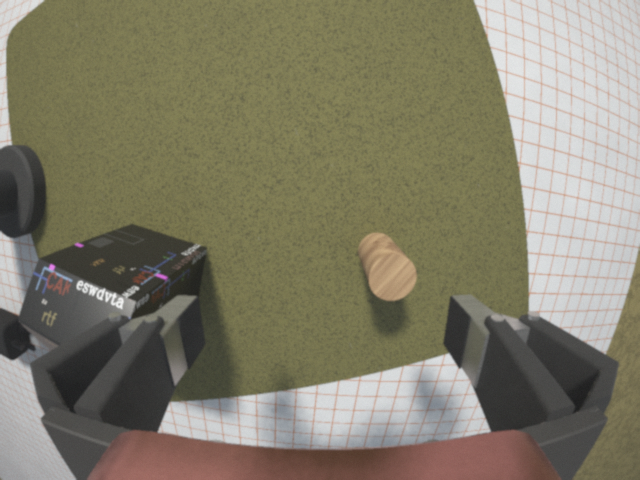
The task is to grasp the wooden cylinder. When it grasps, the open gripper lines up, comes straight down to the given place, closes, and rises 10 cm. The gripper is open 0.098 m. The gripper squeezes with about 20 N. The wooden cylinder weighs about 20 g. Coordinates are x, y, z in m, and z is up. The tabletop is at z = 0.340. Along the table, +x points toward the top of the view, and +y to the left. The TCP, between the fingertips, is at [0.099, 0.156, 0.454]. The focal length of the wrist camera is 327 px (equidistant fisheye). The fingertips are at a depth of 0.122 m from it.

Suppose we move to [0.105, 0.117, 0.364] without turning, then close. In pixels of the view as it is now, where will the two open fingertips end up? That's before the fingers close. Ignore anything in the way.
[308, 250] and [454, 249]

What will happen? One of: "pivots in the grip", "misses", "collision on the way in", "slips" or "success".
success

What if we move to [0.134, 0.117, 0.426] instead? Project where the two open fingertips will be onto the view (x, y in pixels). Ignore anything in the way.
[302, 220] and [505, 221]

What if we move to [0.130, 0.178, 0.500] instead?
[69, 283] and [445, 291]

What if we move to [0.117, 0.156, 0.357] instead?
[250, 229] and [398, 228]

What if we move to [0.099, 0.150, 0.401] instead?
[246, 278] and [425, 277]

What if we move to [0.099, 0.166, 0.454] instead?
[180, 319] and [423, 321]

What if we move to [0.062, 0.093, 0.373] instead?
[346, 317] and [482, 311]

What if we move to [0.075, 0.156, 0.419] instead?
[230, 331] and [417, 330]
